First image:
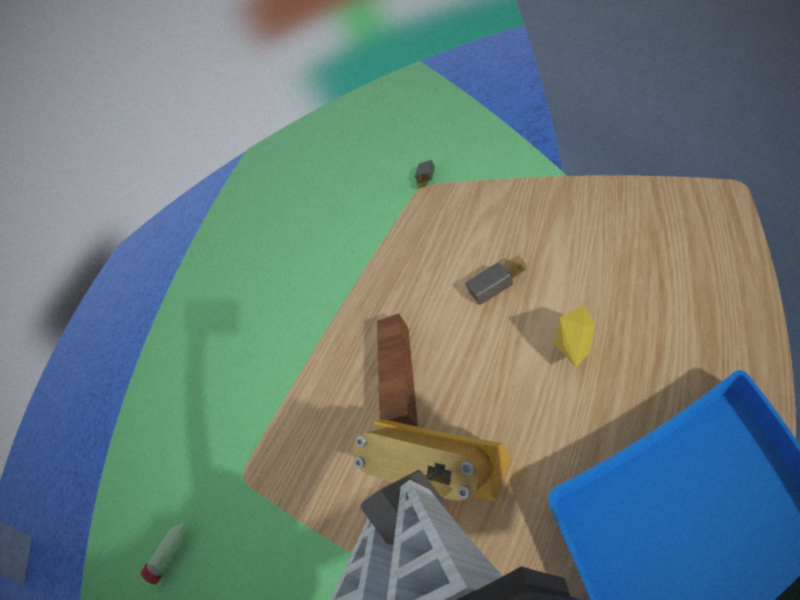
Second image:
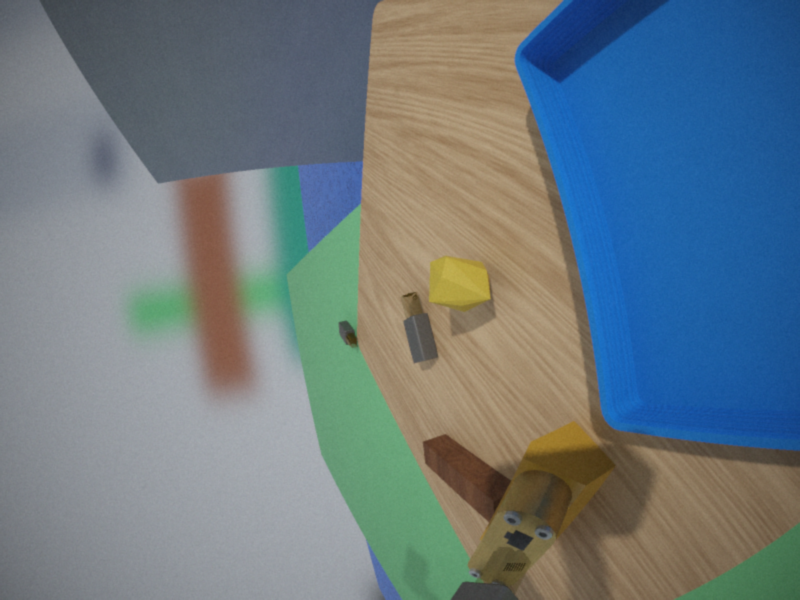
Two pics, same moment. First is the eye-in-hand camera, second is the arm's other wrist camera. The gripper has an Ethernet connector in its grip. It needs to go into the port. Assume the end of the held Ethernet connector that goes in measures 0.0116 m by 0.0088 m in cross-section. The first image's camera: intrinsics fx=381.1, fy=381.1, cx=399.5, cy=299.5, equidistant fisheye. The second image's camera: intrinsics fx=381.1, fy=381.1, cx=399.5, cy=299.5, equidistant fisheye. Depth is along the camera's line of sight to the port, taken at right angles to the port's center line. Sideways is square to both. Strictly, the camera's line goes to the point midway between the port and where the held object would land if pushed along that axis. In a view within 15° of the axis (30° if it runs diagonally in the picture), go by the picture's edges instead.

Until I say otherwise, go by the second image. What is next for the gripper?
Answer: Tilt the Ethernet connector's rear end 3° further from the camera, pivoting on its leading end. Twist it 42° anticlockwise, as seen from its rear end. Shift the Ethernet connector 0.5 cm further from the camera. Then push it straight in.
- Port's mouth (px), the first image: [438, 475]
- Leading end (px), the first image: [439, 483]
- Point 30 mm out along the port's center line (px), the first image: [403, 495]
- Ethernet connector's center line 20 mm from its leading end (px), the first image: [417, 497]
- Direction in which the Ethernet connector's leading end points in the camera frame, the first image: [0.49, 0.14, 0.86]
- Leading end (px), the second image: [512, 556]
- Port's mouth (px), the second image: [519, 540]
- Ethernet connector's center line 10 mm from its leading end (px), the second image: [499, 580]
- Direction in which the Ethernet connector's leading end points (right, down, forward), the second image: [0.57, -0.36, 0.74]
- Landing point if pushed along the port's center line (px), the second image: [523, 535]
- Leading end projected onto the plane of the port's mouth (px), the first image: [448, 477]
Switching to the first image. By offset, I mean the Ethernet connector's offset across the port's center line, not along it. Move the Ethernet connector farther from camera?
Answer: Yes
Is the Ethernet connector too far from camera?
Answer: No
